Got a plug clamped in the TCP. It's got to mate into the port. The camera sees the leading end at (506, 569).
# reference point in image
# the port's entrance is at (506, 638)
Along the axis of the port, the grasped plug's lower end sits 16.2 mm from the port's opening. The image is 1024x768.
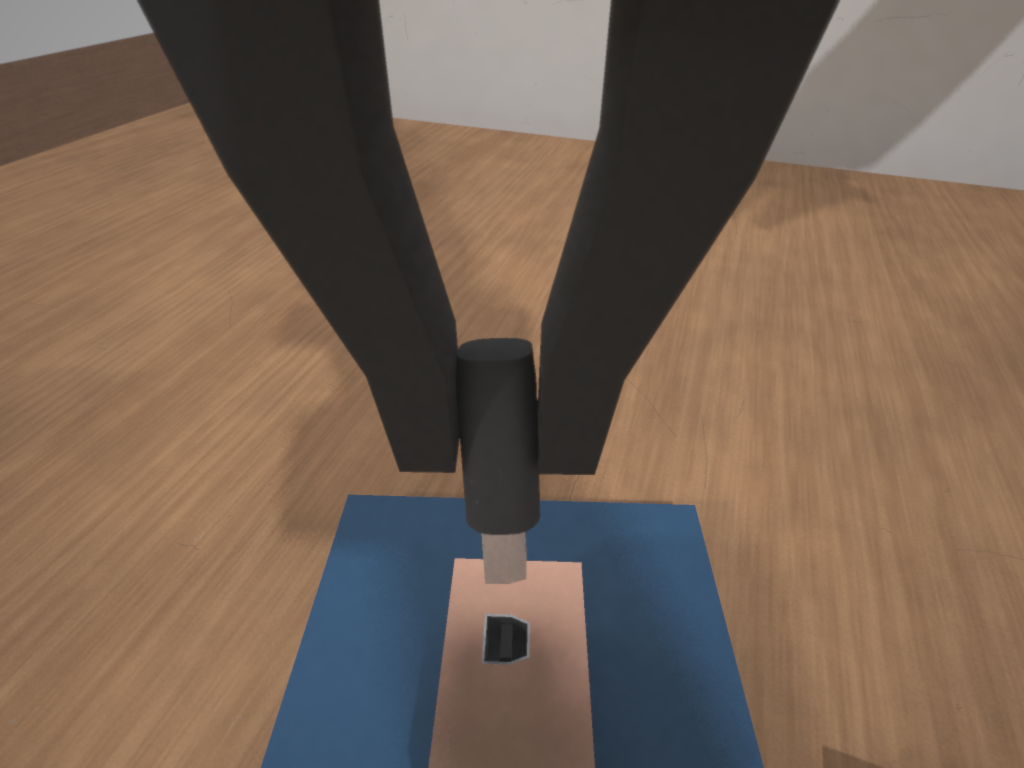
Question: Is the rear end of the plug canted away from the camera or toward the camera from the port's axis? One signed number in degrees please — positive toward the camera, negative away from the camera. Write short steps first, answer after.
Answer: Leading end at (506, 569)
30 mm back along its center line: (498, 418)
If it were straight, that would be at (506, 459)
The difference has a component of 49.4 px away from the camera
At about 4.68 px/mm, that's 49.4 / 4.68 = 10.6 mm
Its rear end leans asin(10.6 / 30) = 21° that way, so its leading end points toward the camera
So: -21

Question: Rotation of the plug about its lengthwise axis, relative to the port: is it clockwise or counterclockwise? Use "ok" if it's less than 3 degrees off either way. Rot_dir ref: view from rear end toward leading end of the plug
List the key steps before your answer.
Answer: Across its leading end, its midline runs from (486, 570) to (526, 569)
Matched to the port, that would run from (486, 569) to (526, 569)
So it's rolled about 1° counterclockwise
So: ok

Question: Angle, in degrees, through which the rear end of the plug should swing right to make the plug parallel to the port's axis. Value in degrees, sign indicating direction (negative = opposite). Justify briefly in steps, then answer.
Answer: Leading end at (506, 569)
30 mm back along its center line: (498, 418)
If it were straight, that would be at (506, 459)
The difference has a component of 7.5 px left
At about 6.45 px/mm, that's 7.5 / 6.45 = 1.2 mm
Its rear end leans asin(1.2 / 30) = 2° that way, so its leading end points right
So: 2

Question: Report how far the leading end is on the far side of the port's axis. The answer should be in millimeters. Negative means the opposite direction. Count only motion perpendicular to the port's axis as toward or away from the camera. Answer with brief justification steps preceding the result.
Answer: Leading end at (506, 569), port at (506, 638)
Gap along the axis ≈ 16.2 mm
Pushed straight in, it lands at (506, 613)
Its miss has a component of 25.5 px away from the camera
Scale that way ≈ 4.97 px/mm
Offset = 25.5 / 4.97 = 5.1 mm
So: 5.1
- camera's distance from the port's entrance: 11.9 cm
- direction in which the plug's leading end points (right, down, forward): [0.04, 0.94, 0.34]
